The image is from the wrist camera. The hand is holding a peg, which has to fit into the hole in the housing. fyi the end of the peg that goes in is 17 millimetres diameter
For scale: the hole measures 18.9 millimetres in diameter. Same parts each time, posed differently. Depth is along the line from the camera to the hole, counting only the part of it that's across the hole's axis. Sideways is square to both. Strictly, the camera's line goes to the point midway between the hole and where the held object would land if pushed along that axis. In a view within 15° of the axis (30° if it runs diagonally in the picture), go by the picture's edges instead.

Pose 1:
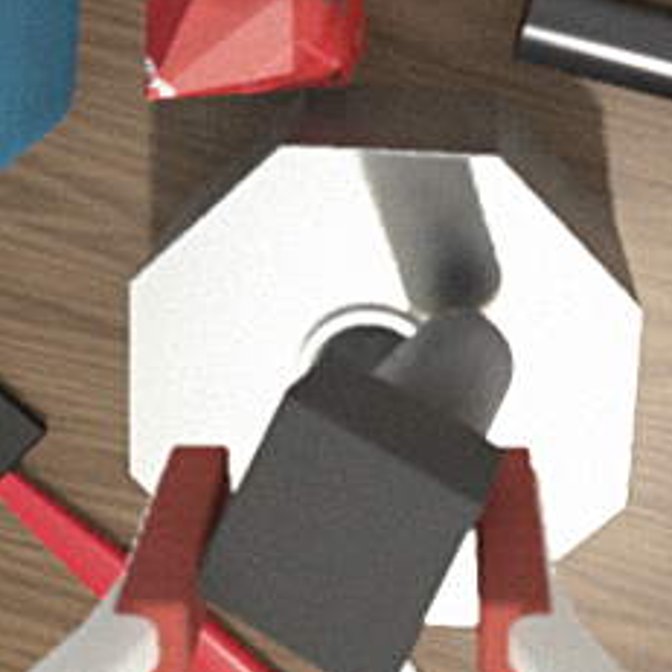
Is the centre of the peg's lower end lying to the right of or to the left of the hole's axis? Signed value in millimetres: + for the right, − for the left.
+14.0
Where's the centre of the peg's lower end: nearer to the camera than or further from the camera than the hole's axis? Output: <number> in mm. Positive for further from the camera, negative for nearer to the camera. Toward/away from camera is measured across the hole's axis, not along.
-10.0
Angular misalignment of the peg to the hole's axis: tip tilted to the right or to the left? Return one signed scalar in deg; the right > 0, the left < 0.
+9
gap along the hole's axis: 10.2 mm

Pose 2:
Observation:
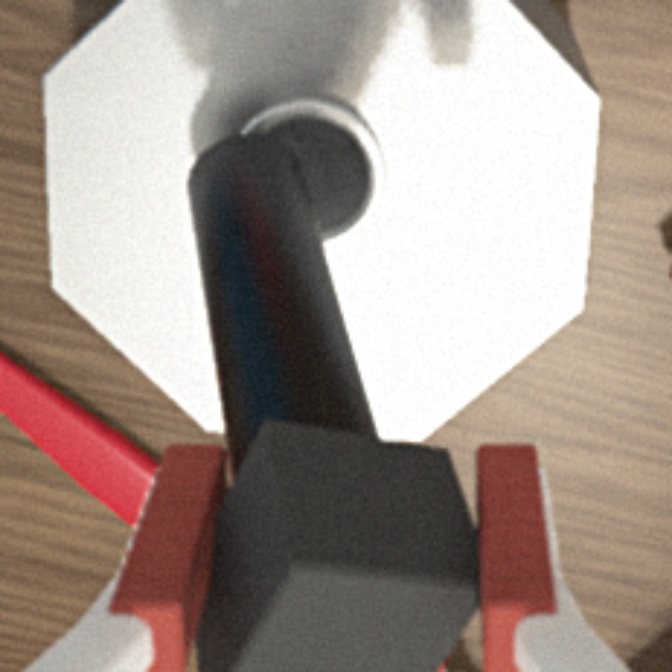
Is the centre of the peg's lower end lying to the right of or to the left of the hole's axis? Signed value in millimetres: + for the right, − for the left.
-8.6
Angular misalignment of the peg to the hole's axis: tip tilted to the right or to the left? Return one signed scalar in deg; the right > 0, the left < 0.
-19
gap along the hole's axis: 4.4 mm

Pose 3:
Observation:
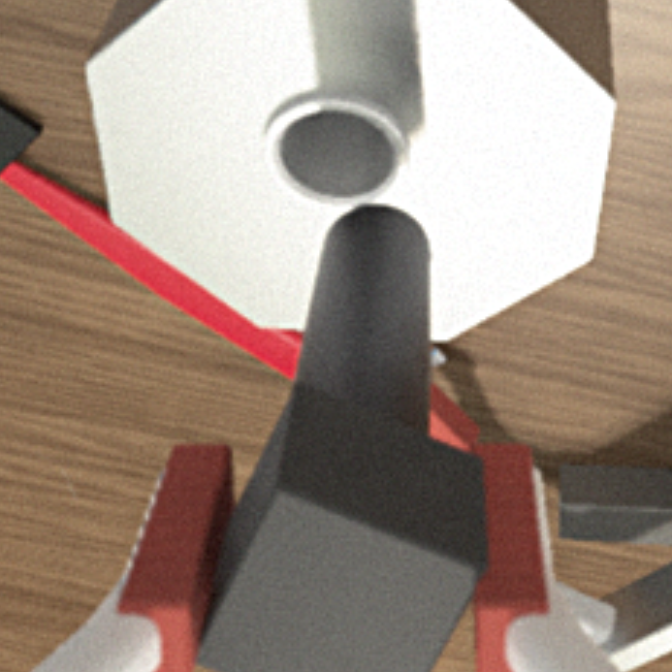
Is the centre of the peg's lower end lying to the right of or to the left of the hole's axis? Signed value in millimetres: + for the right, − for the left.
+9.0
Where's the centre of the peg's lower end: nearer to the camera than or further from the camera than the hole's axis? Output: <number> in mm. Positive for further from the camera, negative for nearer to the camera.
+2.6
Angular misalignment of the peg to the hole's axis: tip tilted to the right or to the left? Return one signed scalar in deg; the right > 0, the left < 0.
0
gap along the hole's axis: 16.3 mm

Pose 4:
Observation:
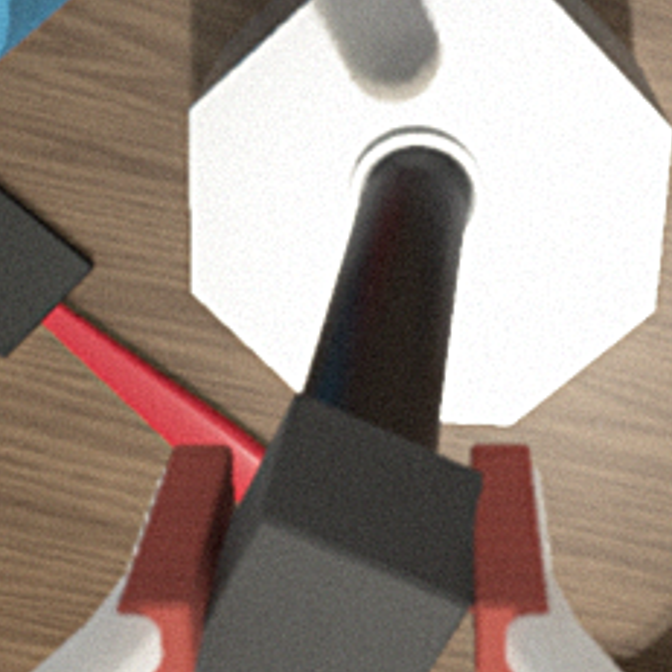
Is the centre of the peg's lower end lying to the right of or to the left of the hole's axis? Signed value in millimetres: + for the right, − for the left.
-0.9
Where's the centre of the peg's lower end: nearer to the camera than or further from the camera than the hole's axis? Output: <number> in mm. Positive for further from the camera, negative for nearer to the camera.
-8.8
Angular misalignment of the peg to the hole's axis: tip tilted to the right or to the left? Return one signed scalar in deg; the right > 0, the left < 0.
+5
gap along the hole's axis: 27.1 mm

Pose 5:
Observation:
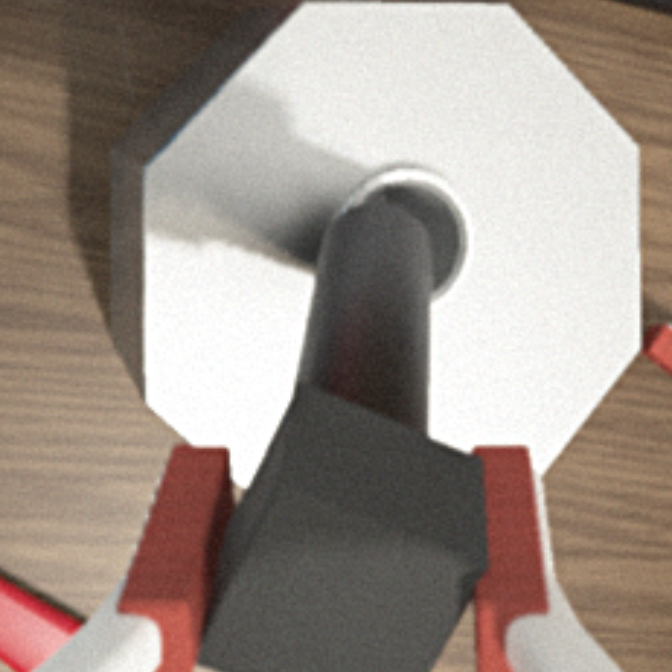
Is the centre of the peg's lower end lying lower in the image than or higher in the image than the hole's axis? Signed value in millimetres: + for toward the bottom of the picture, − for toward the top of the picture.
+3.2
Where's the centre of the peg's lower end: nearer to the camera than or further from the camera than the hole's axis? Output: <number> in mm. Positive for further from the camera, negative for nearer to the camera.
-5.3
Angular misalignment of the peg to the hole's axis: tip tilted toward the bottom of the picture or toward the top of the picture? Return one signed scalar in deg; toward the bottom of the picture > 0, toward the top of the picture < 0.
-23
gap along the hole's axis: 3.9 mm

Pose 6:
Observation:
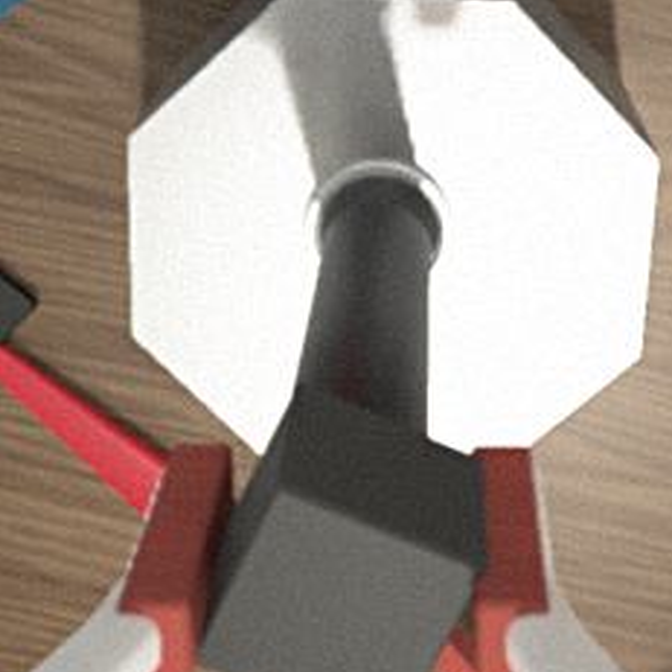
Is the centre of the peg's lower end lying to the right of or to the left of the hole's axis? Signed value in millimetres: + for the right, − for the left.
0.0
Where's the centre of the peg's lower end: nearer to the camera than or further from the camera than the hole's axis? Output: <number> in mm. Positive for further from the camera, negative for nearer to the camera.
0.0
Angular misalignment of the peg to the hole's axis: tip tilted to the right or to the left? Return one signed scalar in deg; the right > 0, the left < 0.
0
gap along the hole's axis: 7.1 mm

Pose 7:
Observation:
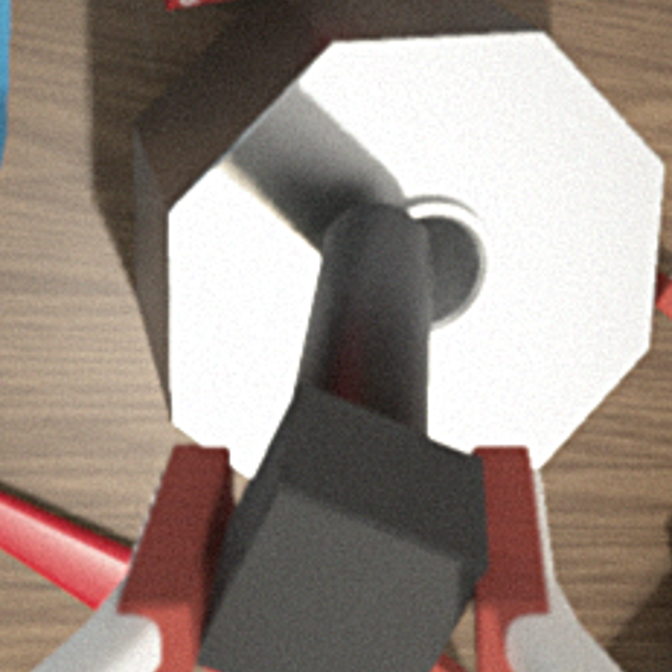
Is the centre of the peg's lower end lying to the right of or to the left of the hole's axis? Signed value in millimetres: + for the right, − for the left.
-4.3
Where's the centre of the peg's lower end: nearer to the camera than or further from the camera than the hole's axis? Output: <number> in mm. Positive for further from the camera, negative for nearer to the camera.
-10.9
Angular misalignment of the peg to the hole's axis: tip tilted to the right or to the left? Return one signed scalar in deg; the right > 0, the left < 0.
+17
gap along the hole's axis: 4.0 mm

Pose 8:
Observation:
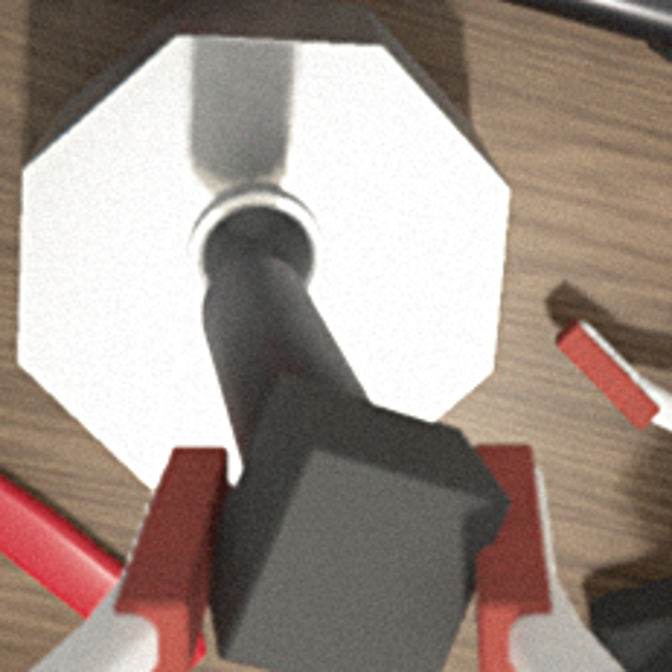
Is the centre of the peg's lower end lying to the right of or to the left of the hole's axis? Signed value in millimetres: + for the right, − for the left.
-0.1
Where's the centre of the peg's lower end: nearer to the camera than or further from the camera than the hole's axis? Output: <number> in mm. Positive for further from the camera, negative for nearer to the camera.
-2.0
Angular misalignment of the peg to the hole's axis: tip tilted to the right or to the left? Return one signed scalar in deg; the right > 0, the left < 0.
-8
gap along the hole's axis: 25.9 mm
